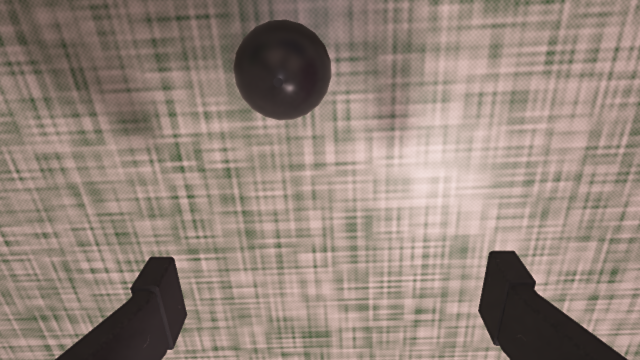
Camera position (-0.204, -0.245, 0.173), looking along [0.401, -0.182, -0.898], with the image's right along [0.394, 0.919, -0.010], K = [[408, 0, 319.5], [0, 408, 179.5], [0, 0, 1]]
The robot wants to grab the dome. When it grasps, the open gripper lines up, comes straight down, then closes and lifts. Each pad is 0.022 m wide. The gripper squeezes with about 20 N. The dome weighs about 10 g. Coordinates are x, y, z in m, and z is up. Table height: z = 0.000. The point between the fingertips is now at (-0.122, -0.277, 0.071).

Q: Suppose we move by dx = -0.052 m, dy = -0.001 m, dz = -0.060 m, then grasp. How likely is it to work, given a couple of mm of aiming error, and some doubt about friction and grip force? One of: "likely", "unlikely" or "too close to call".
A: too close to call

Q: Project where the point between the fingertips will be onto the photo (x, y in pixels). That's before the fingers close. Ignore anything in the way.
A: (276, 90)

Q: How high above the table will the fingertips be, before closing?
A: 0.011 m
